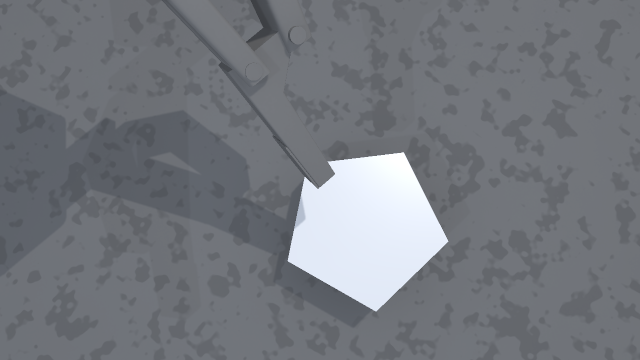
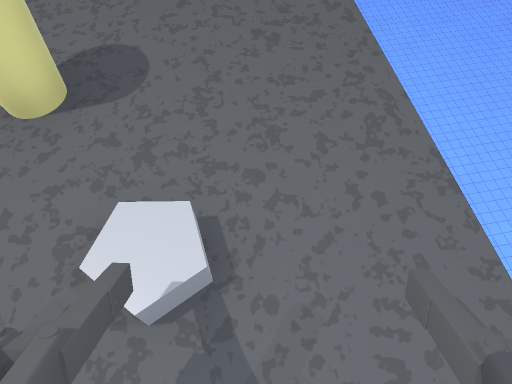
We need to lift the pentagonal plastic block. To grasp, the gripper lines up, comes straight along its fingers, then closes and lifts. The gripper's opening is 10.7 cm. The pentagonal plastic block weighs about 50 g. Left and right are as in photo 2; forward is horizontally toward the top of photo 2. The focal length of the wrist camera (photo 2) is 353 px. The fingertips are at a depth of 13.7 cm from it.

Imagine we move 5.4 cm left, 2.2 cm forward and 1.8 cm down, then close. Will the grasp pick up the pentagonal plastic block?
No
